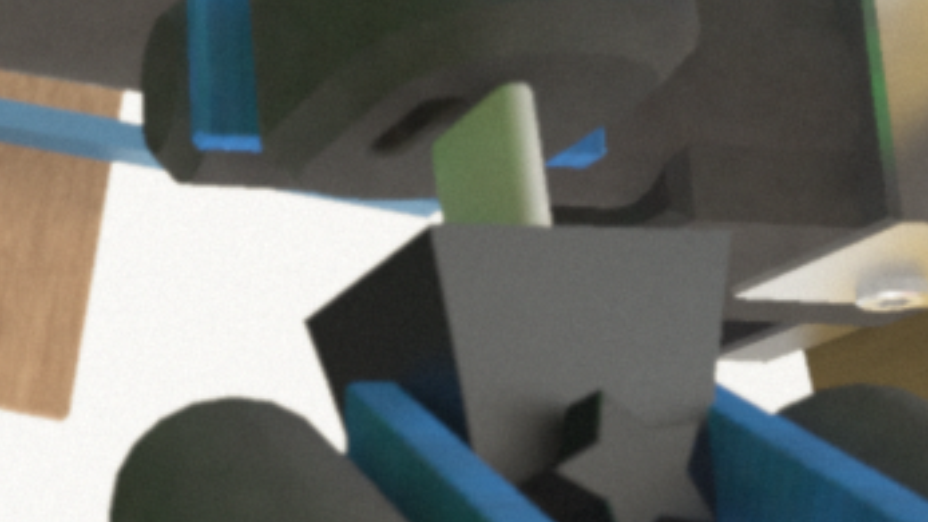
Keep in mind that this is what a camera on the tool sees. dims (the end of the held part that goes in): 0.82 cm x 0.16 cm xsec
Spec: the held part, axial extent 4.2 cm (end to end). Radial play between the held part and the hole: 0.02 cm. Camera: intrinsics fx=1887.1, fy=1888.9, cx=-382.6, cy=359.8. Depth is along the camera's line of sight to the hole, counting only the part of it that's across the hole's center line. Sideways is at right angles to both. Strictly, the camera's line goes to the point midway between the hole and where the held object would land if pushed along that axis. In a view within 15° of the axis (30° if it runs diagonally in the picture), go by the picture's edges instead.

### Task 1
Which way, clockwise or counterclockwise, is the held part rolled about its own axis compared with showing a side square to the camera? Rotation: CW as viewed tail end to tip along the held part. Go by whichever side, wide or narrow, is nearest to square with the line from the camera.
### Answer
clockwise

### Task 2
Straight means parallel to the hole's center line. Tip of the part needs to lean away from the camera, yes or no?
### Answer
No

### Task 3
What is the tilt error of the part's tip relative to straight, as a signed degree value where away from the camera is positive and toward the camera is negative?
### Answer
+3°

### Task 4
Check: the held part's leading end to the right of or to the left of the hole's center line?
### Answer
right

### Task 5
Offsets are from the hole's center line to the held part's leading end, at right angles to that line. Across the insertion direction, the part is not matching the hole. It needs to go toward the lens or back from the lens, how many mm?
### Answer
Back from the lens, 2.5 mm.

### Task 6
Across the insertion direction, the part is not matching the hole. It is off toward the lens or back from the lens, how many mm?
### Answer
Toward the lens, 2.5 mm.

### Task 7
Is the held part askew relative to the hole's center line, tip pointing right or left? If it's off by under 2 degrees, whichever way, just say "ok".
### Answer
ok

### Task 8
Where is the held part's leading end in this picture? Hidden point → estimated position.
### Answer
(479, 116)

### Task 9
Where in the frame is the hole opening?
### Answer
(412, 128)

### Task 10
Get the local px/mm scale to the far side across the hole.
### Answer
6.2

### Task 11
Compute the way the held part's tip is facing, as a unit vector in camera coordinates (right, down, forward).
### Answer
[0.01, -0.96, 0.29]

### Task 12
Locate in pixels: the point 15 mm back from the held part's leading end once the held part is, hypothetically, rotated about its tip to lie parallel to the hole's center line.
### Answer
(509, 405)

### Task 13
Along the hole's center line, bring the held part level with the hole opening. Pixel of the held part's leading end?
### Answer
(477, 103)

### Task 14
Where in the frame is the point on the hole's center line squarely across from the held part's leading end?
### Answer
(413, 141)
